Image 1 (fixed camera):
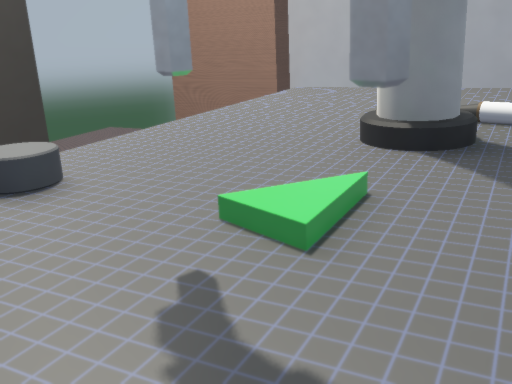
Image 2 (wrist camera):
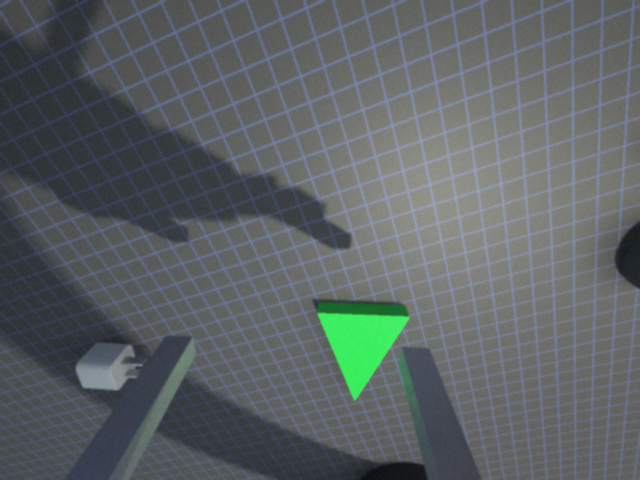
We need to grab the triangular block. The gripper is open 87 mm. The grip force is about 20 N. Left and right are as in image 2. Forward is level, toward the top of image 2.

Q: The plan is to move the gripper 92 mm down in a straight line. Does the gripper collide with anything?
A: Yes.
